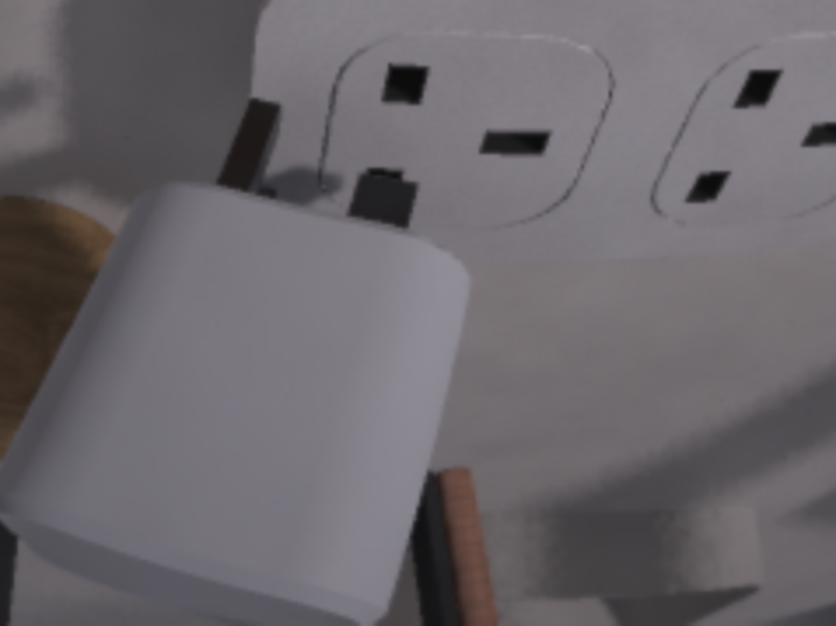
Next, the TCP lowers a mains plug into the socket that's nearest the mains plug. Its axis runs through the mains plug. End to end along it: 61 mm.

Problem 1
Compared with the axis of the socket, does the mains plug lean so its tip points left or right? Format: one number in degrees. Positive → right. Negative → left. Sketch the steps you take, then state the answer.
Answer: Tip at [333, 171]
50 mm back along its center line: [213, 510]
If it were straight, that would be at [297, 512]
The difference has a component of 89.5 px left
At about 9.59 px/mm, that's 89.5 / 9.59 = 9.3 mm
Its rear end leans asin(9.3 / 50) = 11° that way, so its tip points right
So: 11

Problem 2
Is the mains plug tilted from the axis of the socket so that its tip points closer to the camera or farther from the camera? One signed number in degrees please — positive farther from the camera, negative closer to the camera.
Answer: -6

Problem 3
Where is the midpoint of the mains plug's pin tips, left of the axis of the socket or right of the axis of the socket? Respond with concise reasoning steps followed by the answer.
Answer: Tip at [333, 171], socket at [461, 141]
Gap along the axis ≈ 5.2 mm
Pushed straight in, it lands at [336, 143]
Its miss has a component of 125.8 px left
Scale that way ≈ 7.31 px/mm
Offset = 125.8 / 7.31 = 17.2 mm
So: Left

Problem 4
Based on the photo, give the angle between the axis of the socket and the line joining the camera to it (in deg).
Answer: 50

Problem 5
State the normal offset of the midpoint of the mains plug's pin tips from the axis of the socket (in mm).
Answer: 17.2
